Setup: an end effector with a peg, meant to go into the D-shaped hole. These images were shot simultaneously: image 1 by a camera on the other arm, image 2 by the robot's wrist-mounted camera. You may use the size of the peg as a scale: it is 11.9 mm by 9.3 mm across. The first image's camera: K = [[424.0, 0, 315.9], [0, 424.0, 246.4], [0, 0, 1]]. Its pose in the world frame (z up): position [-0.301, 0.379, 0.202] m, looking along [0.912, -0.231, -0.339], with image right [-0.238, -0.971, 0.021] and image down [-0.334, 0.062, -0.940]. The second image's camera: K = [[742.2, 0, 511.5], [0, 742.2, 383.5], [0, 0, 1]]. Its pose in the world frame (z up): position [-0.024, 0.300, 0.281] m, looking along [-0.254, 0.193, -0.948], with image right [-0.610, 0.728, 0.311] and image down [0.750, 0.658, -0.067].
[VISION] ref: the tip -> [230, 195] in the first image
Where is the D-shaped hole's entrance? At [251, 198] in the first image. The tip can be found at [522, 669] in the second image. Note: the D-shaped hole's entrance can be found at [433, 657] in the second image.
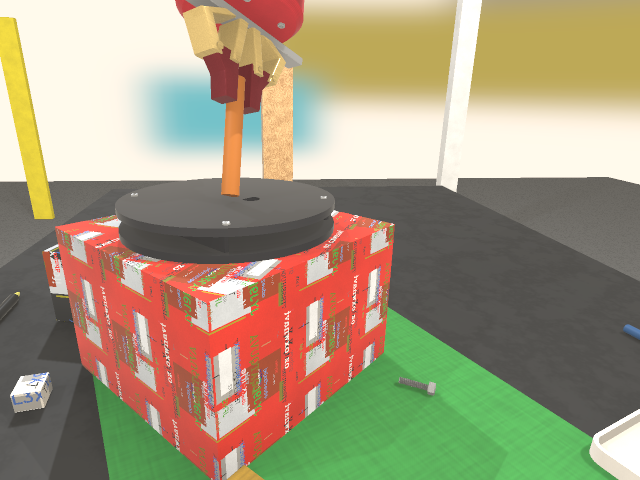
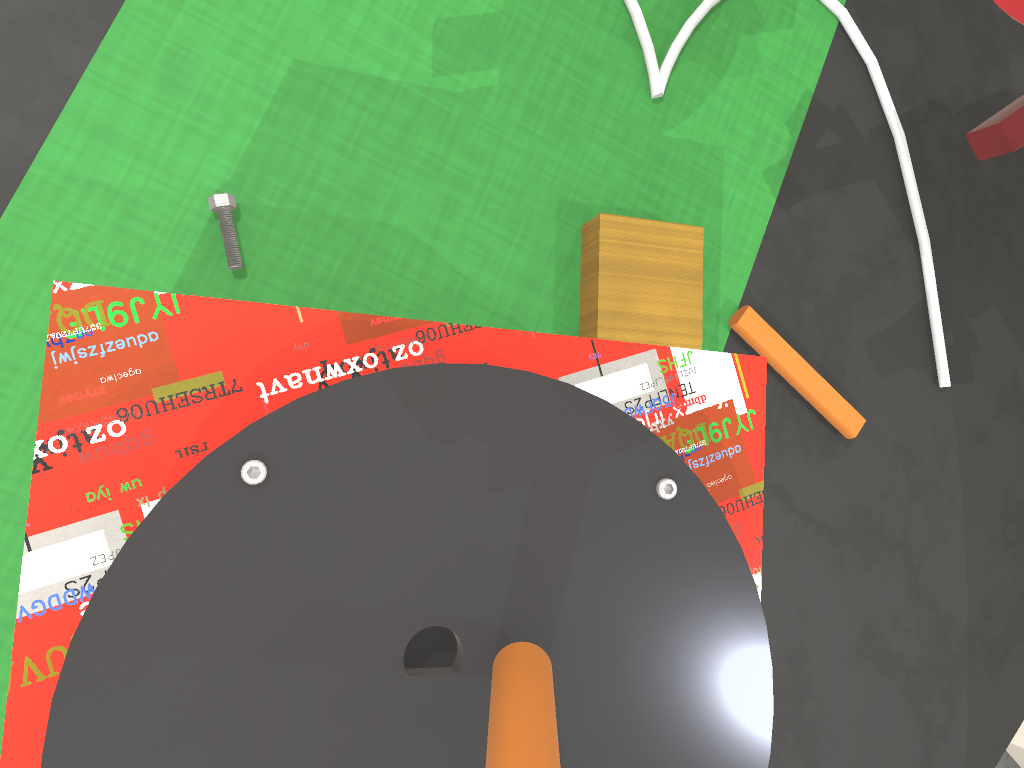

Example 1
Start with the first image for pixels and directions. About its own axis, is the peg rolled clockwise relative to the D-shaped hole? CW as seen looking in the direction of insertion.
No
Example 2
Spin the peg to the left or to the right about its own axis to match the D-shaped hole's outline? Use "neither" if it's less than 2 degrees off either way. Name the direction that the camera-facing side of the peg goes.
Left
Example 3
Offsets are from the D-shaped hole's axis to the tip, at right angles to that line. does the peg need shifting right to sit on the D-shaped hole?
yes
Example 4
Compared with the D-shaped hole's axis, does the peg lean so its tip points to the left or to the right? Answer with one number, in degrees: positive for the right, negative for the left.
-5.2
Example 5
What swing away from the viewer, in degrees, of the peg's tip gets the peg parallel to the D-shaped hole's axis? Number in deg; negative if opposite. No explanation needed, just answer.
+21.2
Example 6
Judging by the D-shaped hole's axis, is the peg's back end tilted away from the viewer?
Yes
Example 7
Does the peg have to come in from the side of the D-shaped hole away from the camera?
No
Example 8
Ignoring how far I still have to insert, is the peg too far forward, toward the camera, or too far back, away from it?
It's too far forward.
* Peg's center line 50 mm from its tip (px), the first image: [234, 120]
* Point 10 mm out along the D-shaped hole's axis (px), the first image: [250, 184]
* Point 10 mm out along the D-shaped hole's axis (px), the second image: [445, 672]
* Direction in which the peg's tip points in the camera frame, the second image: [0.01, -0.13, 0.99]
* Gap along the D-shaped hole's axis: 4.9 mm
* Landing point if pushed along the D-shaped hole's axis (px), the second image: [514, 662]
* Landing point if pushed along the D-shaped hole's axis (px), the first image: [230, 202]
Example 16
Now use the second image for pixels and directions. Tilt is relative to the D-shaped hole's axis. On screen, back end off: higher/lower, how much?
Lower, 11.4°
